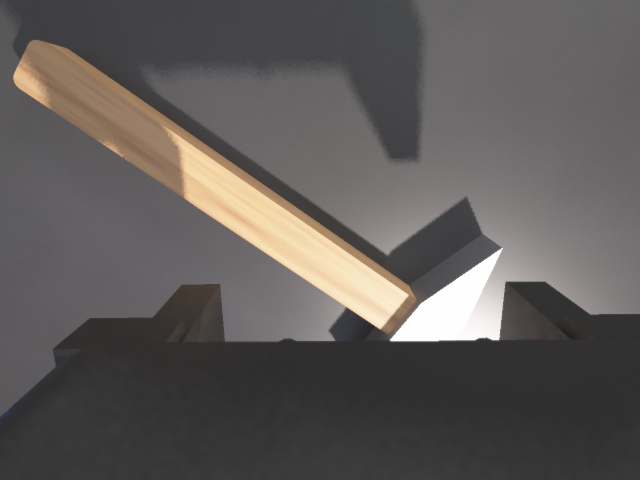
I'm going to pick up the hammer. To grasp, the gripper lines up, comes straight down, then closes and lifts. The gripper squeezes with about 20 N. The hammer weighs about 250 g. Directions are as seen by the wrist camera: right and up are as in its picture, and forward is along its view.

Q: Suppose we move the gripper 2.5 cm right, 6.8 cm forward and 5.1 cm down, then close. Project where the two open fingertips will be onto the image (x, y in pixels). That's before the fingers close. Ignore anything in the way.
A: (311, 397) and (492, 397)

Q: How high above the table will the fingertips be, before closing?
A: 0.8 cm

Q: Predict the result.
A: It slips out as the fingers close.
